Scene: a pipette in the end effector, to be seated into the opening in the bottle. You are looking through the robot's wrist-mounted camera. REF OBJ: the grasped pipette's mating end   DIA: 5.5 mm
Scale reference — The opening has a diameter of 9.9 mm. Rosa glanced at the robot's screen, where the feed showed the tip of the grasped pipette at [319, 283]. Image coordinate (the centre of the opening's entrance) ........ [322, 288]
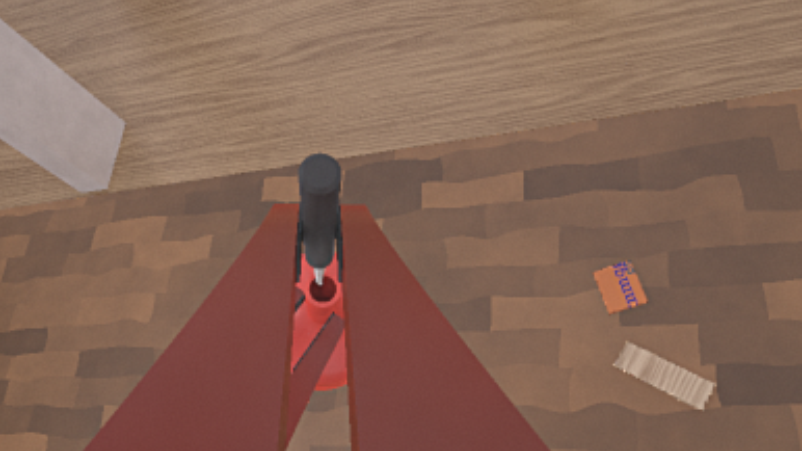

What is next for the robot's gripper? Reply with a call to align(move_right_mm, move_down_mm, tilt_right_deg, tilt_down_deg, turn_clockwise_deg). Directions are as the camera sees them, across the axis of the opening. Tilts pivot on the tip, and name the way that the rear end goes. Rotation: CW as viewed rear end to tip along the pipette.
align(1.3, 0.8, 0, 0, 0)

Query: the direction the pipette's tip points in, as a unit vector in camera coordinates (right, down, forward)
[-0.04, 0.28, 0.96]

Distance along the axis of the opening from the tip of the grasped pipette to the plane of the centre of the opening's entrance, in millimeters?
Can't tell exactly when looking along the axis: probably 0 to 17 mm. A look from the side would settle it.

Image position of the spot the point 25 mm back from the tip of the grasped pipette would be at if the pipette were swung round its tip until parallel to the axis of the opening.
[319, 269]

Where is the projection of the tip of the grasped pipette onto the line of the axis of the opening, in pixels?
[322, 286]

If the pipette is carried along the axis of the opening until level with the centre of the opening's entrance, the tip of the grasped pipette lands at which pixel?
[319, 286]

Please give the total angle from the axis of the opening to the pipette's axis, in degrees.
0
